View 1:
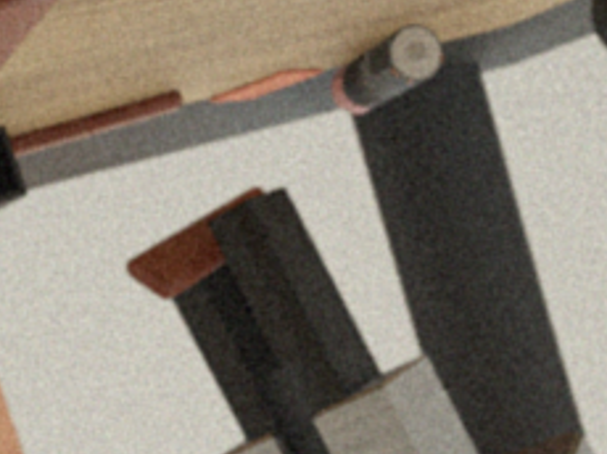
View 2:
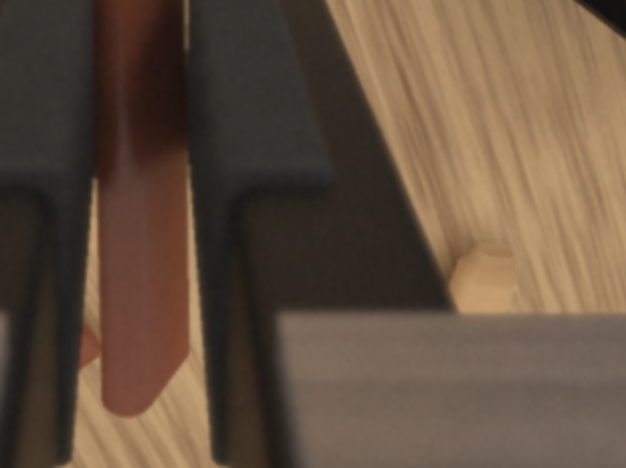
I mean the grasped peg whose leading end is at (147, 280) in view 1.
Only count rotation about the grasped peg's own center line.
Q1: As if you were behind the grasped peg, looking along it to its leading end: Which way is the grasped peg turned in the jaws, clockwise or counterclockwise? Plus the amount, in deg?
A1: Clockwise, 29°

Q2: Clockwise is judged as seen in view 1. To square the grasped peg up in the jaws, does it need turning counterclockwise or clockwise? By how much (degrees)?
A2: Clockwise, 29°
